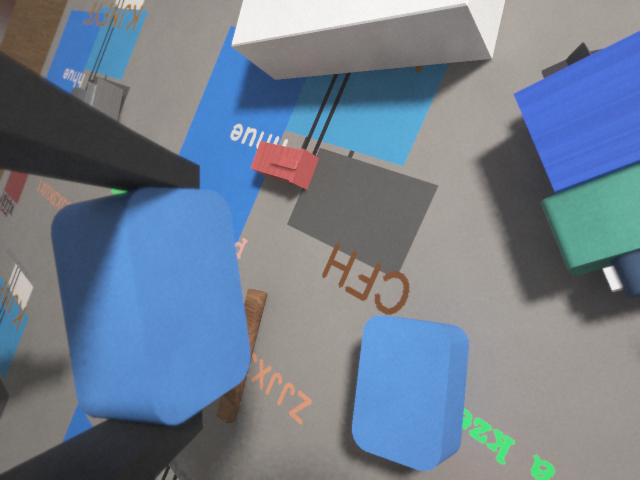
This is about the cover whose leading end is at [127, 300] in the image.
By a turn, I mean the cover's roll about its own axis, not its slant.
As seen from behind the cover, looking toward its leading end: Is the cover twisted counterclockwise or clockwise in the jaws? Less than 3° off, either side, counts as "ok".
counterclockwise

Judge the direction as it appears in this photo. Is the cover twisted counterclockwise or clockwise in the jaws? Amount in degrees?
counterclockwise, 6°
